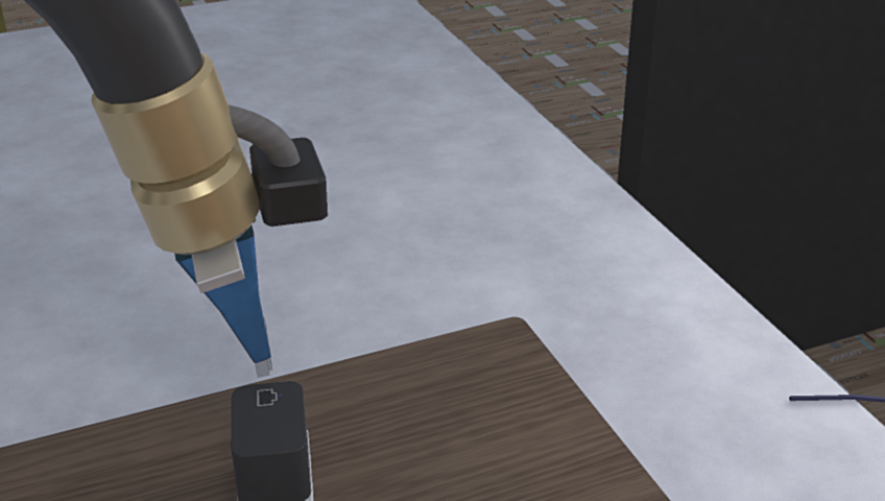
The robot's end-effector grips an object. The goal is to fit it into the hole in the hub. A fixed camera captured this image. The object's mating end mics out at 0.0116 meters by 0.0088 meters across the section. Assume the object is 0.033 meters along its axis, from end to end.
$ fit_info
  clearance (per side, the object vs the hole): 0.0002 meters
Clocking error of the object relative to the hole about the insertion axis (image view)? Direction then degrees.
CCW 7.1 deg
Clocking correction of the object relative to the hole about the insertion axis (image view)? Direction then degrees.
CW 7.1 deg
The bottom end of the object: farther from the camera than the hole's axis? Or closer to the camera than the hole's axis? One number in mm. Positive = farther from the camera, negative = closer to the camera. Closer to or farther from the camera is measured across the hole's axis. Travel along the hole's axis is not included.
0.0
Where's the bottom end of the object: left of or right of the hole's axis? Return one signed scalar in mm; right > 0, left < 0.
0.1
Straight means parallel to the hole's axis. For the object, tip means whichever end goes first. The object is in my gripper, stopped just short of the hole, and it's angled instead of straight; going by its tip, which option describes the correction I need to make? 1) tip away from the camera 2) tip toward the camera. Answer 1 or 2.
2
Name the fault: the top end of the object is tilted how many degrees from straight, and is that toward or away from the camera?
6.6 degrees toward the camera
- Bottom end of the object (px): (262, 369)
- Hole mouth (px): (265, 397)
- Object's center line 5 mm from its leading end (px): (261, 363)
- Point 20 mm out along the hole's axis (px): (261, 369)
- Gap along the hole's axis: 19.7 mm
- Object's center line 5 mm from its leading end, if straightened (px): (261, 362)
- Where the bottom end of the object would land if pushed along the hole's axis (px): (265, 397)
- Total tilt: 6.9°
